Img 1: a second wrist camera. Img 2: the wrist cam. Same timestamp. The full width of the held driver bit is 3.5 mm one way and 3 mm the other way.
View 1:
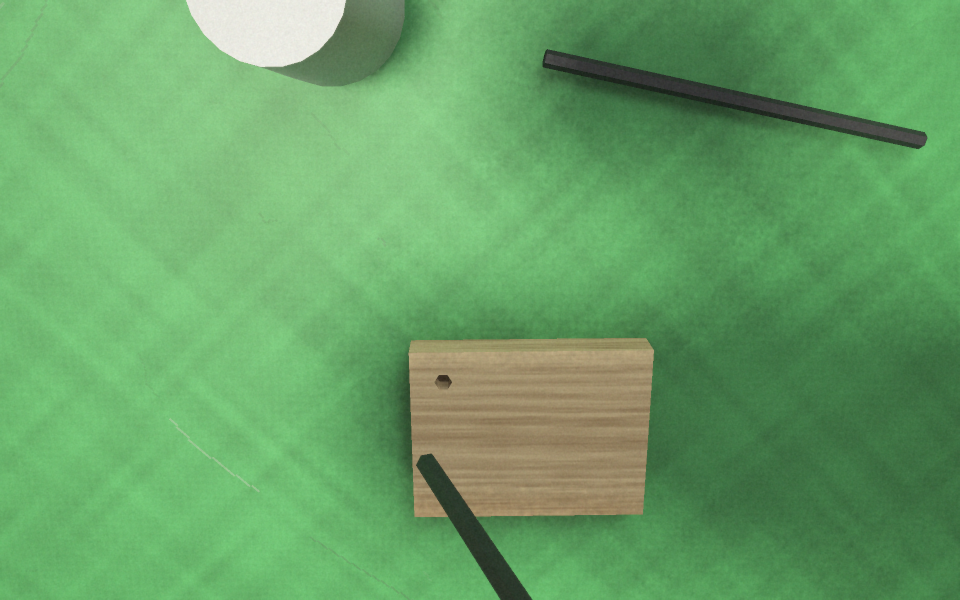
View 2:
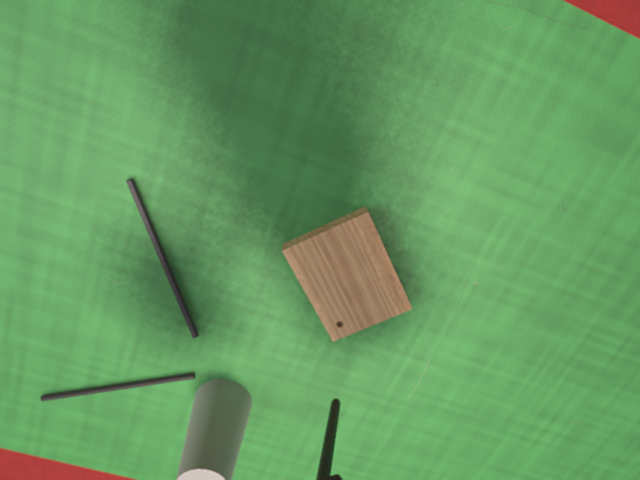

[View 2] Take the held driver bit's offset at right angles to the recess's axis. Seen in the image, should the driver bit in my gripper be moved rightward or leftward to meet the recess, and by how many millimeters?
Rightward, 5 mm

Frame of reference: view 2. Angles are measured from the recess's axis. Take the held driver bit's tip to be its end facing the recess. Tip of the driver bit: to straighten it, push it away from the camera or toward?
Toward

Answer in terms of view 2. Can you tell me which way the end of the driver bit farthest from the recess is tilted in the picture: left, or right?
Left

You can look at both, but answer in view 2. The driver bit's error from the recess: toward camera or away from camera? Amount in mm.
Away from camera, 3 mm.

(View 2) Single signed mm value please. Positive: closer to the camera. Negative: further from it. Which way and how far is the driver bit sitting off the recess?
-3

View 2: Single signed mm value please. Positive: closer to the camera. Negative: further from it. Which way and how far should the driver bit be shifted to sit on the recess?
3
